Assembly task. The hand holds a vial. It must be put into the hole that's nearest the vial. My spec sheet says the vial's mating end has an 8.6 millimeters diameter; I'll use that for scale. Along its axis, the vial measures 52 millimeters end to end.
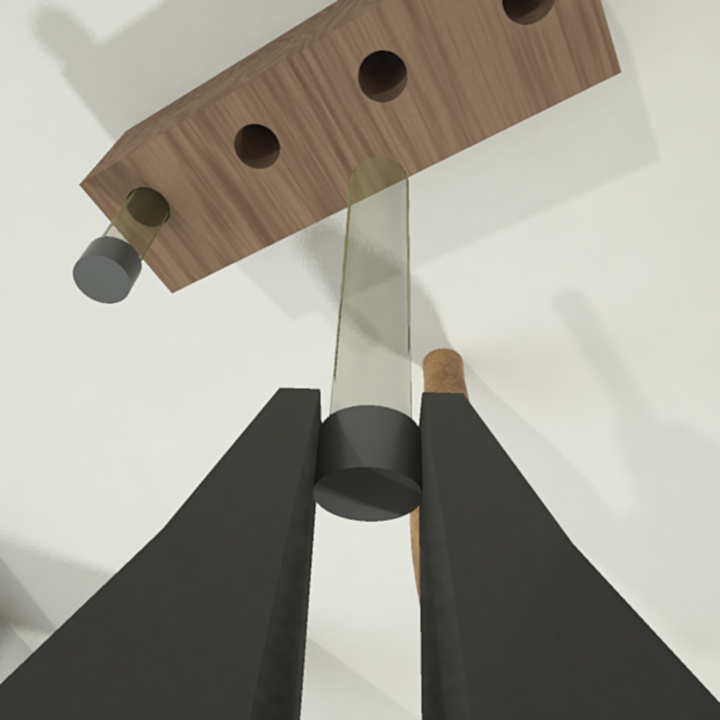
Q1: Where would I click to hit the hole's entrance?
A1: (382, 76)
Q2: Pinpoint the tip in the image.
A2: (379, 180)
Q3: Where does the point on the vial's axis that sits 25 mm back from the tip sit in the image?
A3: (375, 298)
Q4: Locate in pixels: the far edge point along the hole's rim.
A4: (381, 102)
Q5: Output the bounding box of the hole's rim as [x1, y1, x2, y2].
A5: [357, 50, 407, 102]
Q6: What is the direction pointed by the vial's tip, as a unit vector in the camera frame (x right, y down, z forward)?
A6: [0.04, -0.75, 0.66]
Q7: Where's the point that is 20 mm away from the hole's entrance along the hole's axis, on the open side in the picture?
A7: (380, 113)
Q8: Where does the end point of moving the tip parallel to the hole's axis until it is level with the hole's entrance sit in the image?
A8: (382, 98)
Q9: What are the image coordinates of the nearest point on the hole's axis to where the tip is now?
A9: (379, 154)
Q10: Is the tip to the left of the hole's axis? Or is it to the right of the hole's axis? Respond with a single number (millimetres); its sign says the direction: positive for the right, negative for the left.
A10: 0.2
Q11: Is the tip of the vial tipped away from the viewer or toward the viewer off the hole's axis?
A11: toward
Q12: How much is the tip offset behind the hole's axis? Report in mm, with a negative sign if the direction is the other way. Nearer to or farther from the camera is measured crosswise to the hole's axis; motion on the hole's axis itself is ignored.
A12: 3.9
